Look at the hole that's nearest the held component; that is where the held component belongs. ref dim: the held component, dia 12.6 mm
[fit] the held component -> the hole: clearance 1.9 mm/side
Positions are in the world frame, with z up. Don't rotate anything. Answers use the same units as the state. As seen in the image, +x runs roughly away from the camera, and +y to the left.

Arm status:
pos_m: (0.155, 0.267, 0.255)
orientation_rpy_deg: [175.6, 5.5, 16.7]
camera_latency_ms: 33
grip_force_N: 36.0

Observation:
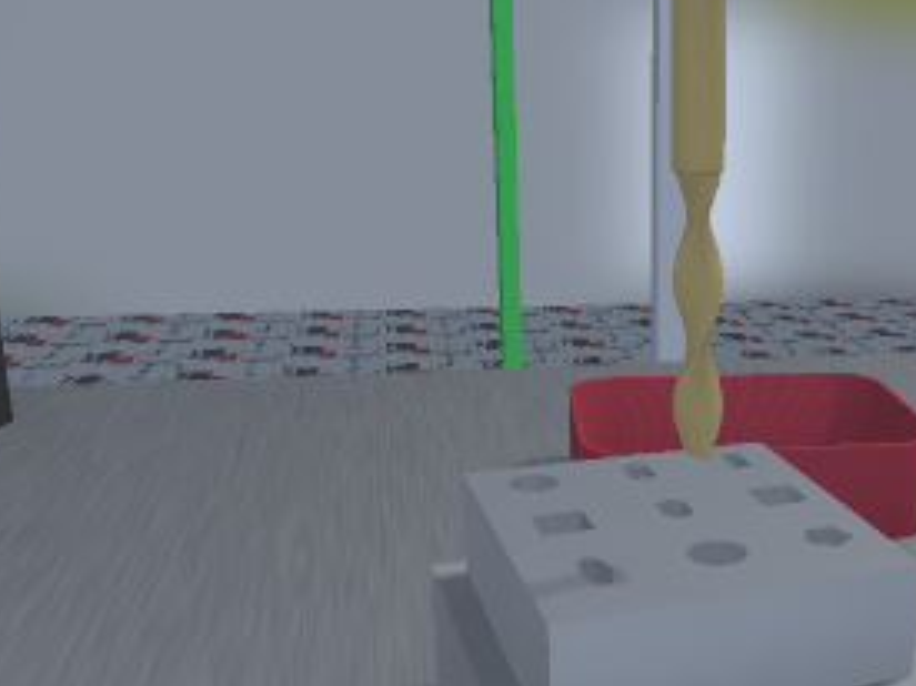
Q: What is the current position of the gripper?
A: (0.155, 0.267, 0.255)
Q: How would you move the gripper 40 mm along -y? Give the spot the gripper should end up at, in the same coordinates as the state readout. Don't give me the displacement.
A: (0.155, 0.227, 0.255)
